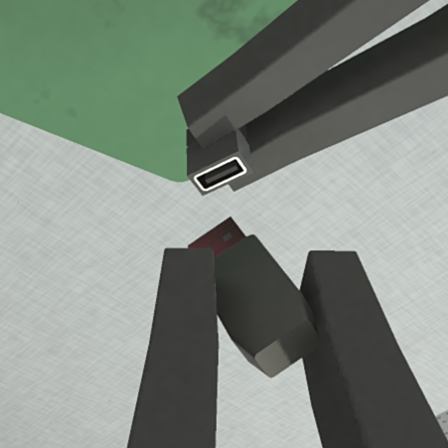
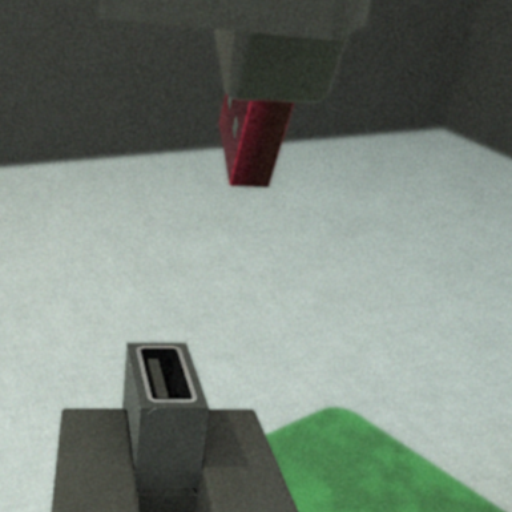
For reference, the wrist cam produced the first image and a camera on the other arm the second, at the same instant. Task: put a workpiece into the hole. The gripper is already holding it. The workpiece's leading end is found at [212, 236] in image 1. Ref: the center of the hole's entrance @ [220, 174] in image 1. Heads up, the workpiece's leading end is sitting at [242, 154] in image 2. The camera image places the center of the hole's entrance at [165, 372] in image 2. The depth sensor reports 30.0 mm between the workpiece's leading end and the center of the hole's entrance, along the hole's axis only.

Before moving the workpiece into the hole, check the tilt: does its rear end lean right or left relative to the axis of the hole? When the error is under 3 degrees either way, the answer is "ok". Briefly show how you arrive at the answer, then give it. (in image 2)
Tip at [242, 154]
10 mm back along its center line: [261, 79]
If it were straight, that would be at [254, 66]
The difference has a component of 8.0 px right
At about 9.54 px/mm, that's 8.0 / 9.54 = 0.8 mm
Its rear end leans asin(0.8 / 10) = 5° that way, so its tip points left
Answer: right
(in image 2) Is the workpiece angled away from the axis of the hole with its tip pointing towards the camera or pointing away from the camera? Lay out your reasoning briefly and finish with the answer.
If it were straight, the workpiece would be seen about 74° from end-on
It's seen about 53° from end-on
Its rear end leans 74 - 53 = 21° towards the camera, so its tip points away from the camera
Answer: away
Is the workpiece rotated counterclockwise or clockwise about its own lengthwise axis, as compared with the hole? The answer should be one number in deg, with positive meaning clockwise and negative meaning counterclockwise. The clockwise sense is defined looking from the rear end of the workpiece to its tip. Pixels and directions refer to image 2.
4
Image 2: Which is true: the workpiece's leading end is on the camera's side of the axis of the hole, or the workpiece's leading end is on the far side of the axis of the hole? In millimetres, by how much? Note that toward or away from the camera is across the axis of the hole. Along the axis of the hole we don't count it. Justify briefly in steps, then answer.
Image 2: tip at [242, 154], hole at [165, 372]
Image 1: tip at [212, 236], hole at [220, 174]
Let g be the gap along the axis, d the offset away from image 2's camera, and s the offset to the right in image 2
s ≈ 6.4 mm
In image 2 it looks 26.0 mm out along the axis: 0.84 g + 0.54 d - 0.02 s = 26.0
In image 1 it looks -2.8 mm across the axis (right is positive): -0.98 d - 0.2 s = -2.8
Solving: g = 30.1 mm, d = 1.6 mm
Answer: 1.6 mm to the far side
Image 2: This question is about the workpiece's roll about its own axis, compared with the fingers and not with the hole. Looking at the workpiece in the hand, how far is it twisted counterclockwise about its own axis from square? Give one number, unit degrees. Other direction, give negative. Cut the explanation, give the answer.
31
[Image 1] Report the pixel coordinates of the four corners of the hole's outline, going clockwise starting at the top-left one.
[195, 177], [235, 158], [245, 171], [204, 189]
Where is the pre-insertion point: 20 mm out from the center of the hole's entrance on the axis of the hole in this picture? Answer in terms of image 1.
[224, 224]
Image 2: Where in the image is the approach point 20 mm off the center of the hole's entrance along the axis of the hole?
[178, 234]
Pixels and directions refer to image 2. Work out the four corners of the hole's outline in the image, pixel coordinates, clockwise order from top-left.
[139, 348], [176, 348], [193, 400], [152, 400]
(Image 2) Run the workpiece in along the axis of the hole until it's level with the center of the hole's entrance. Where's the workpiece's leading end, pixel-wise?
[214, 372]
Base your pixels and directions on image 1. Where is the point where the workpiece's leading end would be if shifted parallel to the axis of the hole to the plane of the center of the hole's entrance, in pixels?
[207, 157]
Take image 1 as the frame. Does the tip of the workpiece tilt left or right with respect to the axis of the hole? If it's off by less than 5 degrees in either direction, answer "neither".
left
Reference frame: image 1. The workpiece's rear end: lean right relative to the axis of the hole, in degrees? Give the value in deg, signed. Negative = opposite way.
19
